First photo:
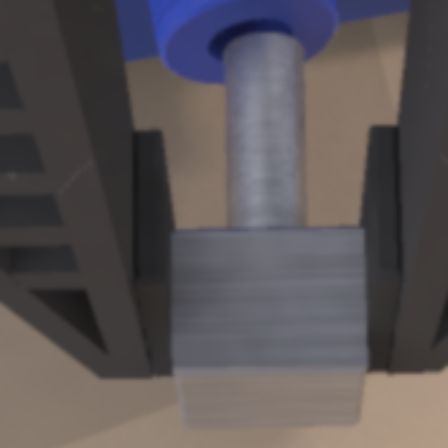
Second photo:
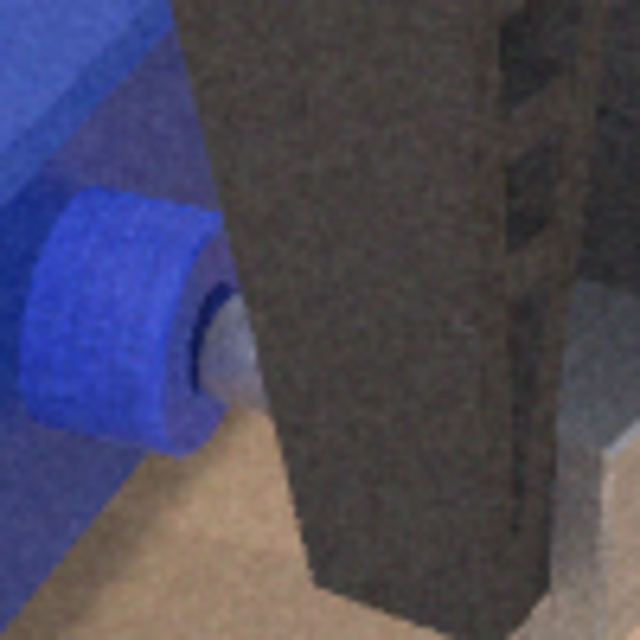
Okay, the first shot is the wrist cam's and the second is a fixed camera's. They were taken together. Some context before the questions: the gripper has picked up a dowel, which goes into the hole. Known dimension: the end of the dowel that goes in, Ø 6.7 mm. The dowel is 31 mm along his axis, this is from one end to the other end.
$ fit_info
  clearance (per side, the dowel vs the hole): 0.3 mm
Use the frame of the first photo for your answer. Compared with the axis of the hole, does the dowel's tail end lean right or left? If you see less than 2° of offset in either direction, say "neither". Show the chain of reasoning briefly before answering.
Tip at (264, 52)
30 mm back along its center line: (270, 394)
If it were straight, that would be at (333, 388)
The difference has a component of 62.8 px left
At about 12.26 px/mm, that's 62.8 / 12.26 = 5.1 mm
Its tail end leans asin(5.1 / 30) = 10° that way, so its tip points right
=> Left
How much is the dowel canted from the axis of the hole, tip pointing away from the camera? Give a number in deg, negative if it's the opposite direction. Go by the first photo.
1
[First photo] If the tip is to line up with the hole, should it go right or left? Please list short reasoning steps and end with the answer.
Tip at (264, 52), hole at (250, 41)
Gap along the axis ≈ 0.7 mm
Pushed straight in, it lands at (262, 44)
Its miss has a component of 11.5 px right
Scale that way ≈ 11.91 px/mm
Offset = 11.5 / 11.91 = 1.0 mm
=> Left
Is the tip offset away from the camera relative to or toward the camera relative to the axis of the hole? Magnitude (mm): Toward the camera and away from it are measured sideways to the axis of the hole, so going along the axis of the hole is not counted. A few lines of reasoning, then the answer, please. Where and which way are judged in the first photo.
The first photo: tip at (264, 52), hole at (250, 41)
The second photo: tip at (229, 345), hole at (211, 338)
Let g be the gap along the axis, d the offset away from the first photo's camera, and s the offset to the right in the first photo
s ≈ 1.0 mm
In the first photo it looks 1.1 mm out along the axis: 0.89 g + 0.46 d = 1.1
In the second photo it looks 0.2 mm across the axis (down is positive): 0.77 d - 0.64 s = 0.2
Solving: g = 0.7 mm, d = 1.1 mm
=> Away, 1.1 mm
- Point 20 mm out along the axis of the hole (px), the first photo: (295, 264)
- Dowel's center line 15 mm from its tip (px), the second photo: (438, 418)
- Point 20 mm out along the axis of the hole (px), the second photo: (518, 410)
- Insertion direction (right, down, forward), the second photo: [-0.88, -0.24, 0.42]
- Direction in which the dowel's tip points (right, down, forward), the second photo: [-0.78, -0.32, 0.54]
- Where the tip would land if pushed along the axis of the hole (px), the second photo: (218, 343)
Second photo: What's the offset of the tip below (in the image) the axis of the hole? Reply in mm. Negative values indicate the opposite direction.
0.2
